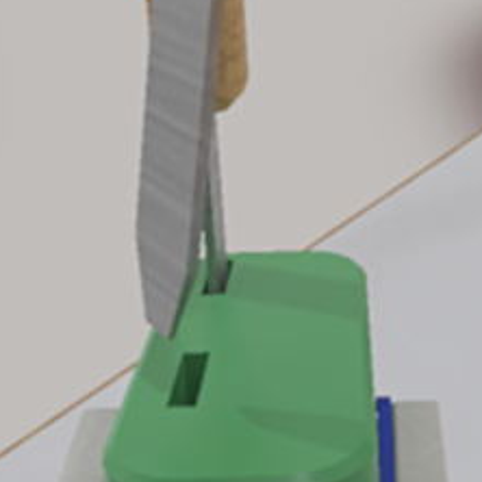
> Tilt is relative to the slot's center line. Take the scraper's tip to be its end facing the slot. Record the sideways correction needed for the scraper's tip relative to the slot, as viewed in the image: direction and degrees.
Right, 9°

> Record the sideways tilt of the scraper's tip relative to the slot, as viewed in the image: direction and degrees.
Left, 9°

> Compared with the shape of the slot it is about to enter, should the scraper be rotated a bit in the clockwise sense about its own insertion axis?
Yes

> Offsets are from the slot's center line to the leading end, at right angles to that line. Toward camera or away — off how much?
3 mm toward the camera.

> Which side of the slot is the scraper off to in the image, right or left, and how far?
Left, 2 mm

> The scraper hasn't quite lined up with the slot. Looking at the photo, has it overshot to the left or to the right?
It has overshot to the left.

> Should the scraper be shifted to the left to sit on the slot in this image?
No
